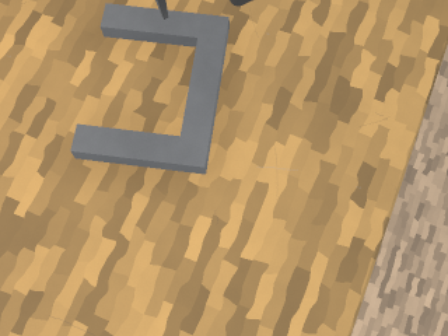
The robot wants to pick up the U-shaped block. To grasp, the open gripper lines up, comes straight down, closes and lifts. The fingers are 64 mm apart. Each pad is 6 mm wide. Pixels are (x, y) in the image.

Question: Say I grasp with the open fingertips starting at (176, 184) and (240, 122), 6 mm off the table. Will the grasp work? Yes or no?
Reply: No
